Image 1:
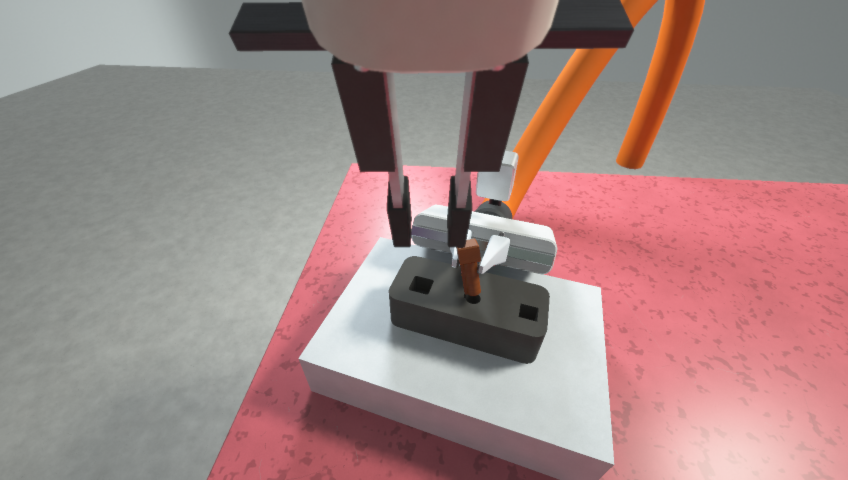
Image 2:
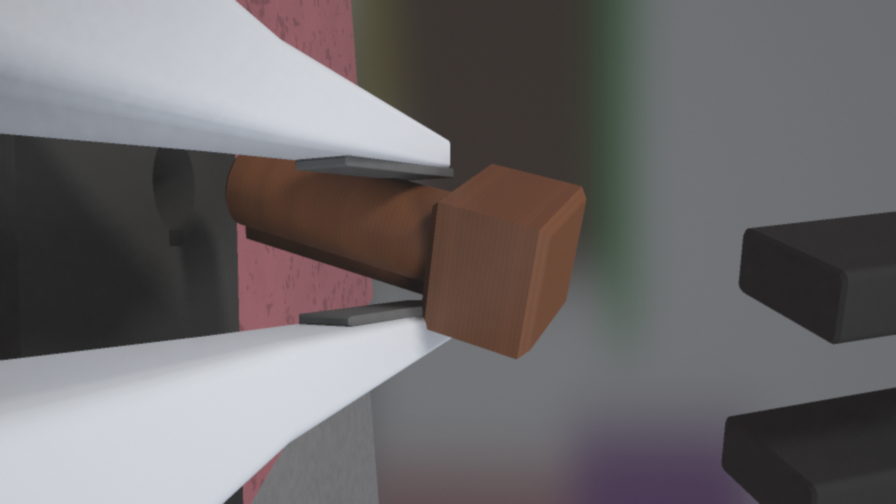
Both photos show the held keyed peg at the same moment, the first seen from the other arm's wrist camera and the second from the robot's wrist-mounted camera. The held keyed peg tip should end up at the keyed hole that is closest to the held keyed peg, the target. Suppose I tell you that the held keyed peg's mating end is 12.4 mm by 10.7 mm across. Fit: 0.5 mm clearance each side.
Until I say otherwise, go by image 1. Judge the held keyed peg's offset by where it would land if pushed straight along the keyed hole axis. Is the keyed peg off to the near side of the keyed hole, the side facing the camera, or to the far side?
near
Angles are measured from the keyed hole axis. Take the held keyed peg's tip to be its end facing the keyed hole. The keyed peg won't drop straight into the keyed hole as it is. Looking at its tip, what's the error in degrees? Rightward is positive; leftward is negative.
+15°
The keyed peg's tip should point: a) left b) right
a
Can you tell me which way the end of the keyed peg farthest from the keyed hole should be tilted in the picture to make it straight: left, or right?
Right
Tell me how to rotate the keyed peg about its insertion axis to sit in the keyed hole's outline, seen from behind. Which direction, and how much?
Clockwise, 22 degrees
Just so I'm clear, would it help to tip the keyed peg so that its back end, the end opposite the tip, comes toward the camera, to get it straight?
Yes
